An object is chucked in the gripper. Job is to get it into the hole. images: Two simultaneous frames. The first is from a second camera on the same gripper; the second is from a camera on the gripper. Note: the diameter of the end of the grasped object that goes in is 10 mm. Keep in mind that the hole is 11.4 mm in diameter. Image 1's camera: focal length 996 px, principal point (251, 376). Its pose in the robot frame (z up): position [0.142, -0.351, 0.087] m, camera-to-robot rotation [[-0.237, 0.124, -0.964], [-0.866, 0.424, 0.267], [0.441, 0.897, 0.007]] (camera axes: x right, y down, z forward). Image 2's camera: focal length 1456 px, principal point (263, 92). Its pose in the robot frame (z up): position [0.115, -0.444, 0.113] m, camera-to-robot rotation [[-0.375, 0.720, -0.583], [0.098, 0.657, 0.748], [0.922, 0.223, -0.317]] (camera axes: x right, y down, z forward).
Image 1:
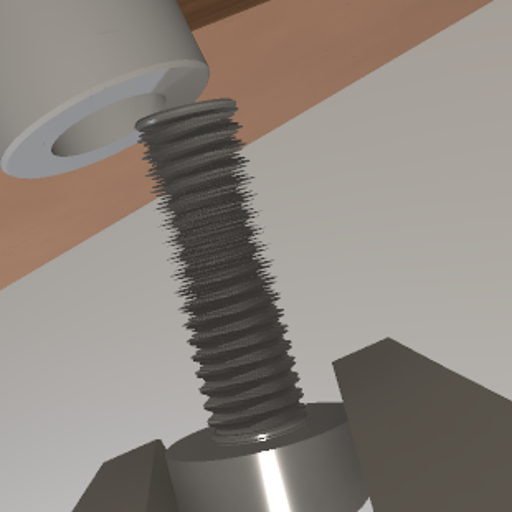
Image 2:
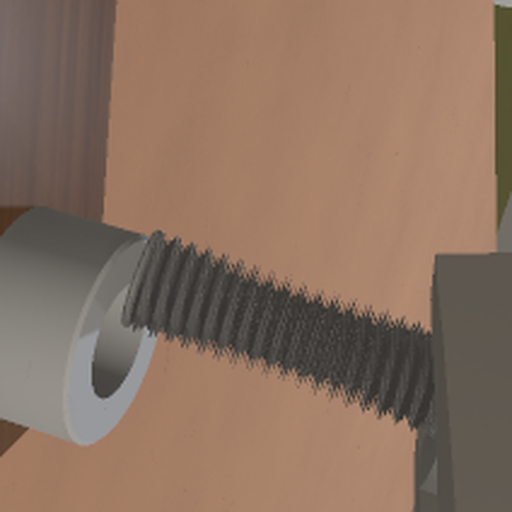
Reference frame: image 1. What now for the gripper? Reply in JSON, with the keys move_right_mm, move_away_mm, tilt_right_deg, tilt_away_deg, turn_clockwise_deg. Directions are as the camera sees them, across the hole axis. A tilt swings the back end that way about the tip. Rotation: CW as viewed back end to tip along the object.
{"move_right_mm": -6.7, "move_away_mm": -2.3, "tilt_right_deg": 13, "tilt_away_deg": -8, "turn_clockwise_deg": 0}
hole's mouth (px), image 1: (109, 125)
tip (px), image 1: (184, 111)
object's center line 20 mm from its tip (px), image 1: (234, 322)
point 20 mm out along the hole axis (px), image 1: (207, 325)
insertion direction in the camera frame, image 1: [-0.44, -0.90, -0.01]
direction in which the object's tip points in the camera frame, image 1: [-0.23, -0.96, -0.15]
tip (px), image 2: (138, 277)
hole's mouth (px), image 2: (119, 340)
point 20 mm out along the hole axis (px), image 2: (313, 401)
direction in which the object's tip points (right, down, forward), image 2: [-0.94, -0.32, 0.07]
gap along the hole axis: 0.001 m
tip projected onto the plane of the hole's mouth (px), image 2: (126, 273)
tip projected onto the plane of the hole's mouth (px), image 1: (178, 98)

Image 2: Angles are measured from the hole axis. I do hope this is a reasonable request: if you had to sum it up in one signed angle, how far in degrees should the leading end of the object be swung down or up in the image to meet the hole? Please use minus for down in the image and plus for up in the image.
-3°
